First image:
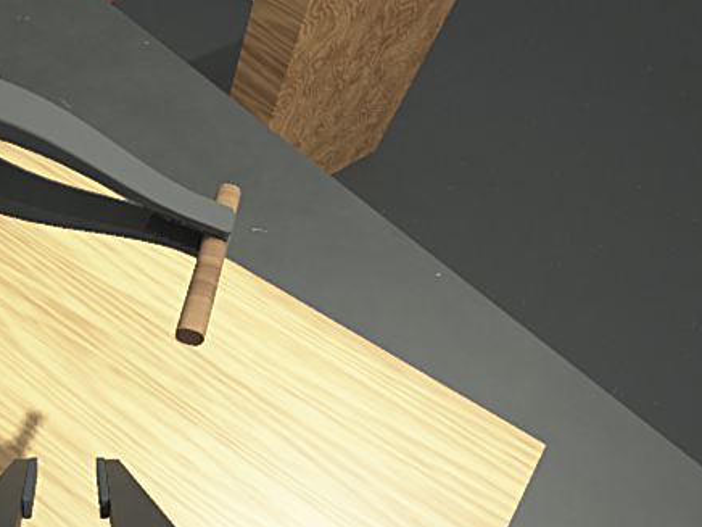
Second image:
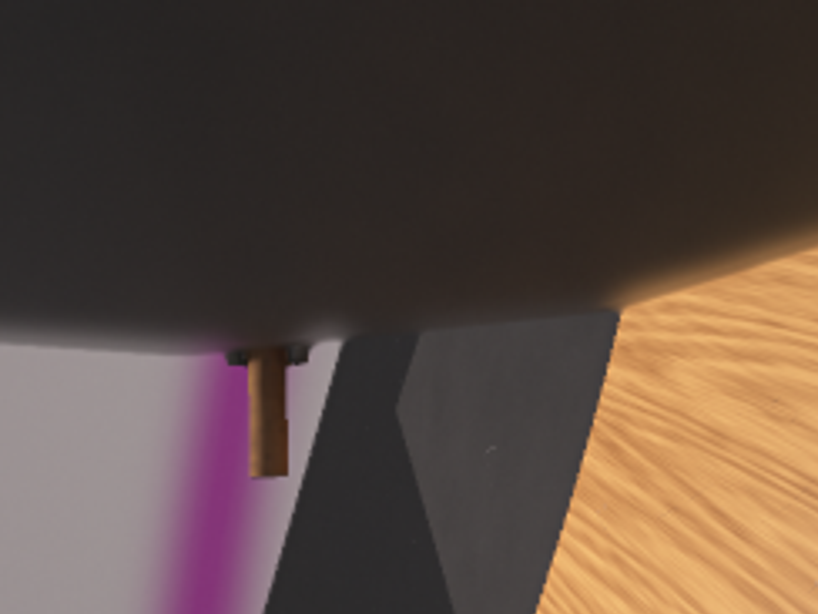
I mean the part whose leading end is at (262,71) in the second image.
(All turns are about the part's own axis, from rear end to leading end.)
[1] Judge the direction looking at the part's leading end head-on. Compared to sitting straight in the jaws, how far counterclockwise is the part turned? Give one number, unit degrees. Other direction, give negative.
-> +9
